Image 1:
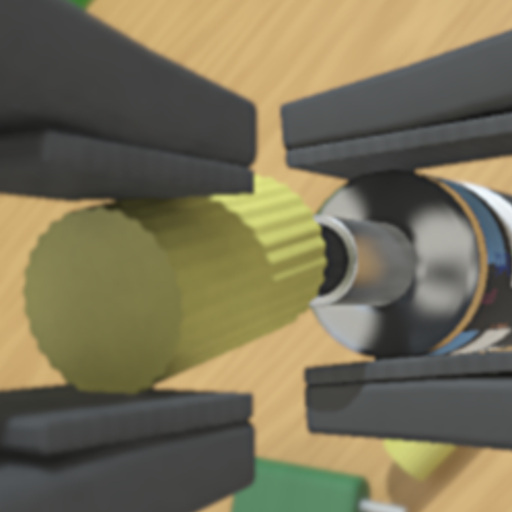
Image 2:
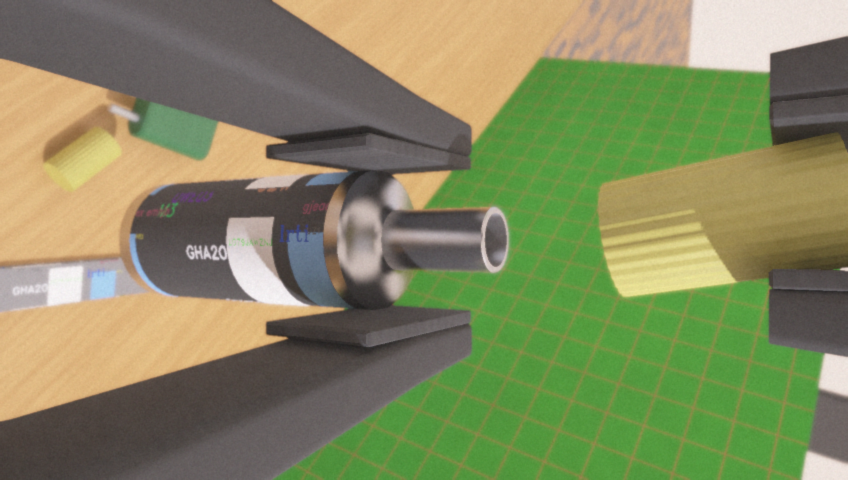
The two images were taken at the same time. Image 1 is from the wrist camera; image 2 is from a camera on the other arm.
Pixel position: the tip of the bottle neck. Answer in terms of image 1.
(314, 260)
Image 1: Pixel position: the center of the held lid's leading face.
(252, 253)
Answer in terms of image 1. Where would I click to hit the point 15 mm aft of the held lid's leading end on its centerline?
(183, 276)
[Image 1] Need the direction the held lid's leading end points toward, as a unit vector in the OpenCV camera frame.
[0.51, -0.17, 0.84]
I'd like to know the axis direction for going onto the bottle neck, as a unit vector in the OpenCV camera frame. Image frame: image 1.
[0.52, 0.01, 0.86]
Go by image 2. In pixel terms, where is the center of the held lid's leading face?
(615, 239)
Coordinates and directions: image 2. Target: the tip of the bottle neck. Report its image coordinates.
(496, 239)
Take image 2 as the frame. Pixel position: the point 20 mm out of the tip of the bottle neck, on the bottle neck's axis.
(616, 239)
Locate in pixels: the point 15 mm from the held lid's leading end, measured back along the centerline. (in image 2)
(724, 220)
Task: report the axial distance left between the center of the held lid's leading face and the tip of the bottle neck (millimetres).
20
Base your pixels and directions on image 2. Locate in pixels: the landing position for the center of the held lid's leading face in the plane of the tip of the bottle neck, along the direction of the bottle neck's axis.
(491, 239)
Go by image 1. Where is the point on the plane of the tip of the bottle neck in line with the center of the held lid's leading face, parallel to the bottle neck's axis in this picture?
(330, 258)
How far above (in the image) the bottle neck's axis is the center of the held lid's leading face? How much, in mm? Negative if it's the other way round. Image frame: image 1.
0
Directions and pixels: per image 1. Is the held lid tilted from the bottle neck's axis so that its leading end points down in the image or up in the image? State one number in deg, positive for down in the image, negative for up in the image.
-10
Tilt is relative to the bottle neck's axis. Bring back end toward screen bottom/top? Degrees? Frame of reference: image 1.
Toward screen top, 10°
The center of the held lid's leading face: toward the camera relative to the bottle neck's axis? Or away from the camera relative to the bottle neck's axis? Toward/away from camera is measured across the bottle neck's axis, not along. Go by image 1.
Toward
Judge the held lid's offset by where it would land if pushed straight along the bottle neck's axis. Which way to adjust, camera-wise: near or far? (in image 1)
Far.
